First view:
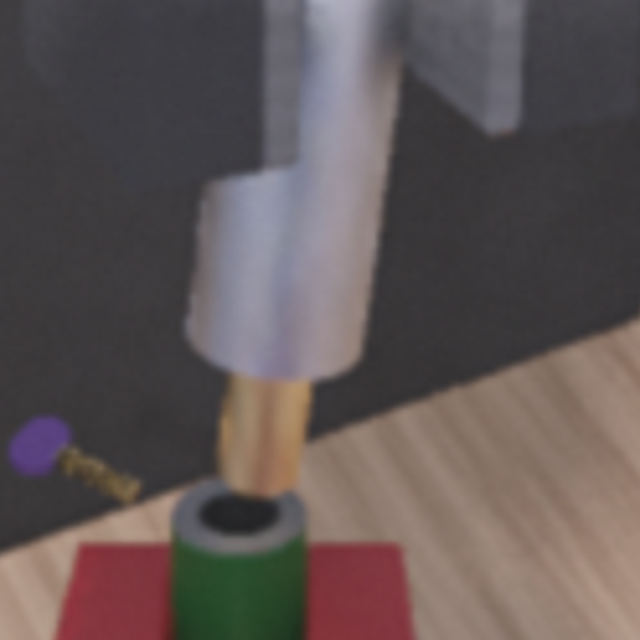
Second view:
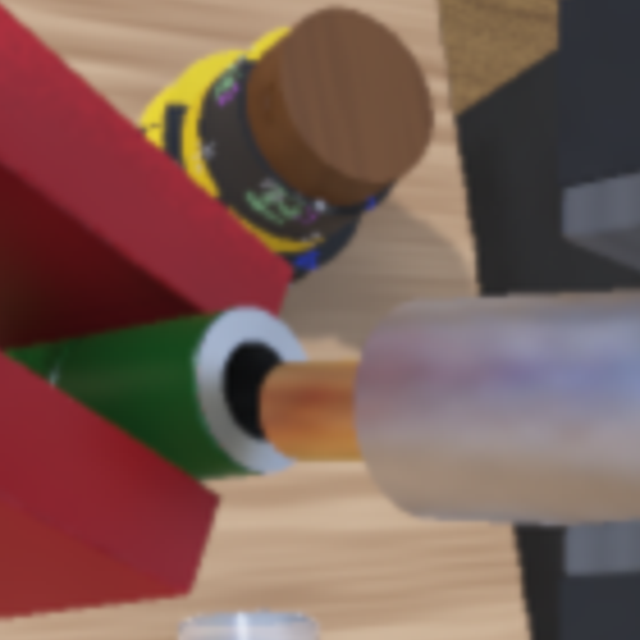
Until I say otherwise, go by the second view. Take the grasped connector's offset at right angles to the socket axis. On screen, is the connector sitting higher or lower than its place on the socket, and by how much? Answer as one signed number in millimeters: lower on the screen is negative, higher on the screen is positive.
-1 mm
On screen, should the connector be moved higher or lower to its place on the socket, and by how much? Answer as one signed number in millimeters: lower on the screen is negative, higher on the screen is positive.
+1 mm
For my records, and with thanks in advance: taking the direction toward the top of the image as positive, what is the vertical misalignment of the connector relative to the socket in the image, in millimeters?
-1 mm
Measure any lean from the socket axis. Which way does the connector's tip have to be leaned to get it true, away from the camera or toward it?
Toward
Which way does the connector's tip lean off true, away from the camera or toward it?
Away
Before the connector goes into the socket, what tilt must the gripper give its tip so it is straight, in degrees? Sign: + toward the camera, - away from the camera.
+3°
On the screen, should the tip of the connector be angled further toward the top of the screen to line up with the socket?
No
